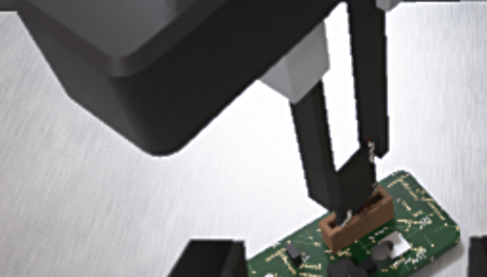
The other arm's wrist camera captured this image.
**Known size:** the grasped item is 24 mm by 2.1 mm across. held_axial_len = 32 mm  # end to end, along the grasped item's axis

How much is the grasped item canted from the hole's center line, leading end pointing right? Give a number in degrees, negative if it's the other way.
0.0
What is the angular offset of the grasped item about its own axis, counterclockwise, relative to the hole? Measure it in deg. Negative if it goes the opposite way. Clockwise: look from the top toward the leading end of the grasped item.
17.1
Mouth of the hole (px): (355, 209)
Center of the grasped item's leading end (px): (358, 206)
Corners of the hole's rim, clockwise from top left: (327, 222), (378, 191), (383, 197), (332, 228)
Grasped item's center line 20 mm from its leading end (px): (353, 177)
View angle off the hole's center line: 34.1 deg
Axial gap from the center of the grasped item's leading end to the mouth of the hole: 1.1 mm
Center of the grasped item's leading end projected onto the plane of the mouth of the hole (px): (358, 208)
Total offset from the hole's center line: 1.4 mm
